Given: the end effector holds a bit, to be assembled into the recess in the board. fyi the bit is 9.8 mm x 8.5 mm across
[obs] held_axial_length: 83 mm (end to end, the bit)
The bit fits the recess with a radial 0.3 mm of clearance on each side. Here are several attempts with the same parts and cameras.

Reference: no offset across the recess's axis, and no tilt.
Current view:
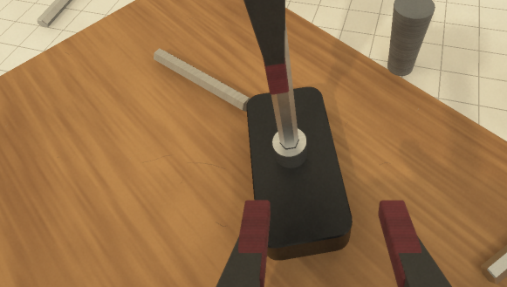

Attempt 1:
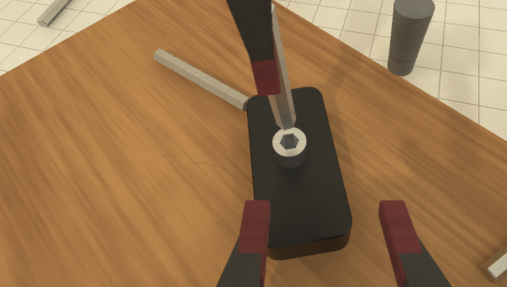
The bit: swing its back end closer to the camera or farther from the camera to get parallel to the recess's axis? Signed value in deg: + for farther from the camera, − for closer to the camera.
+10

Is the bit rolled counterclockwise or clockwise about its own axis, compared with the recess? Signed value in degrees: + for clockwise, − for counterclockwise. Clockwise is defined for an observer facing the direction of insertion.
-8

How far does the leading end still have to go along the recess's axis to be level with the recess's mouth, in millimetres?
18.5 mm

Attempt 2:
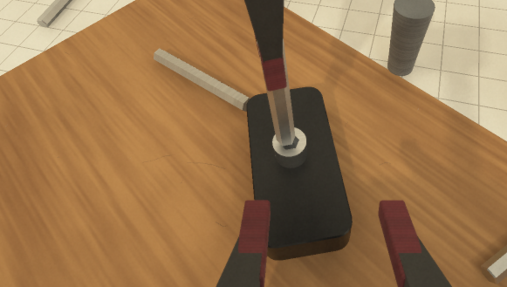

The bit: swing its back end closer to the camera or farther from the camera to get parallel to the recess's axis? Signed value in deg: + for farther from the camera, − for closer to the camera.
0

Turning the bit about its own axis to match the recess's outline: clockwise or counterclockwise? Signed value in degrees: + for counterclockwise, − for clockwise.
-2

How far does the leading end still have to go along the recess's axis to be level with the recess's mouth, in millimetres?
3.5 mm

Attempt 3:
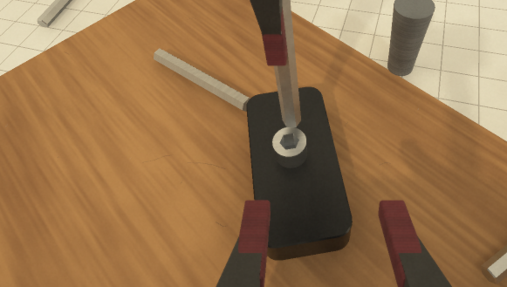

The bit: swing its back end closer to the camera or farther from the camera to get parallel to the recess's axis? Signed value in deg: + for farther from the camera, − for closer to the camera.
0

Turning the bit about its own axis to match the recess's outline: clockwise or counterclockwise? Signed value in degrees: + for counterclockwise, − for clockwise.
+11

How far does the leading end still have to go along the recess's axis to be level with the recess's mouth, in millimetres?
6.2 mm
